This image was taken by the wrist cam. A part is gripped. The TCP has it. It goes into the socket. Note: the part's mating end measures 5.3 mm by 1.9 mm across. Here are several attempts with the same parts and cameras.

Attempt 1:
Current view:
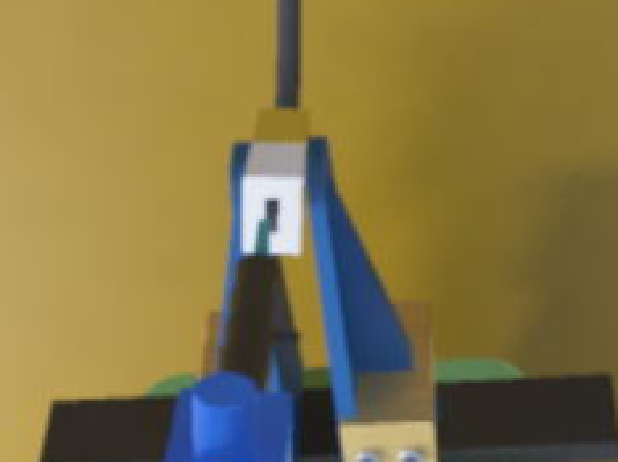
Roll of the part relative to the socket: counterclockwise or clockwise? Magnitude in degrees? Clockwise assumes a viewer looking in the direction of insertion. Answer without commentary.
0°
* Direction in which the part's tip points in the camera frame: [0.01, -0.55, 0.83]

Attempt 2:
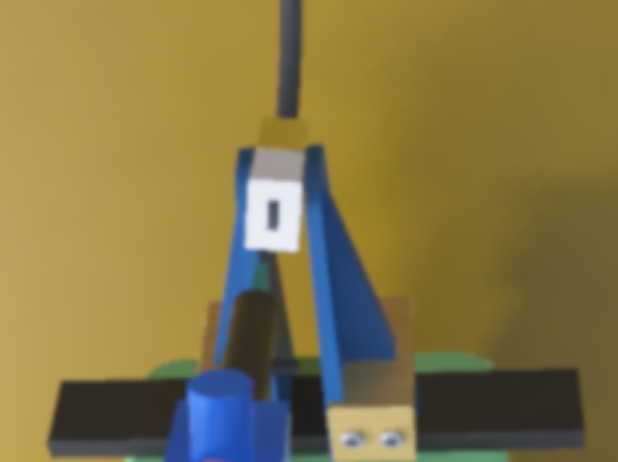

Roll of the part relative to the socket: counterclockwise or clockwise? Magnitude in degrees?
Counterclockwise, 3°

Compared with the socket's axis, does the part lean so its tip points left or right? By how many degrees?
0°
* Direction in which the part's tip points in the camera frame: [0.00, -0.46, 0.89]

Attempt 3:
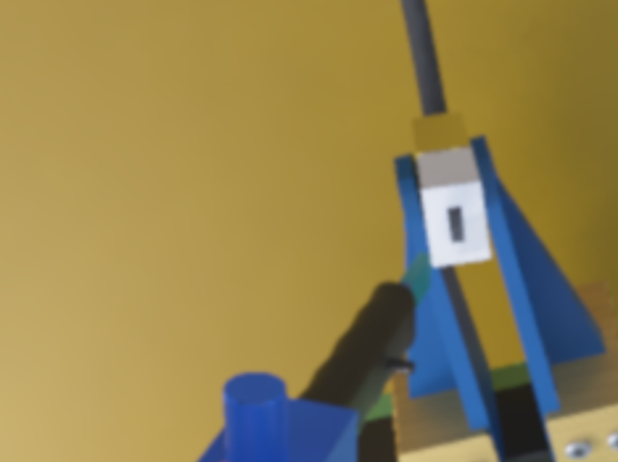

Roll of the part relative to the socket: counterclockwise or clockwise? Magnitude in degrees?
Clockwise, 11°

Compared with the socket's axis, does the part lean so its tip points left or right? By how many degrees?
Right, 19°
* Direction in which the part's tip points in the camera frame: [0.32, -0.48, 0.82]
